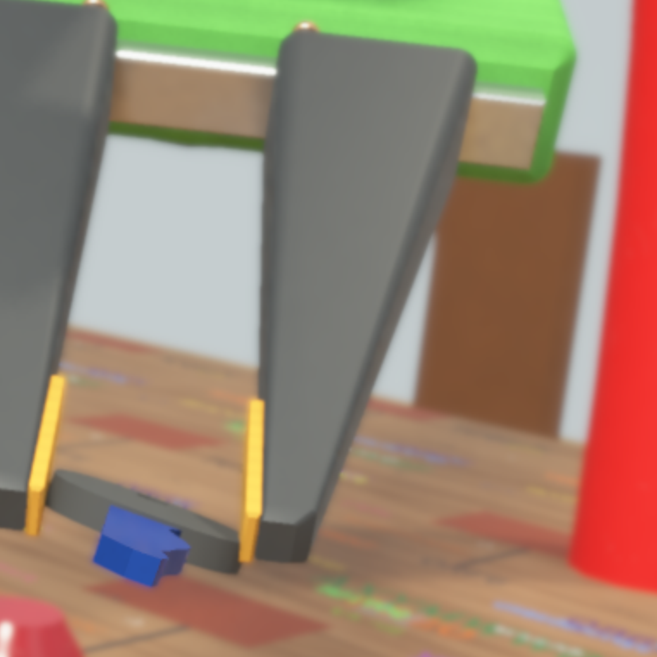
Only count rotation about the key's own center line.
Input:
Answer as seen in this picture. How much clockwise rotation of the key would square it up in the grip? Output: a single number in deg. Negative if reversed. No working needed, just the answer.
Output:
-12.9
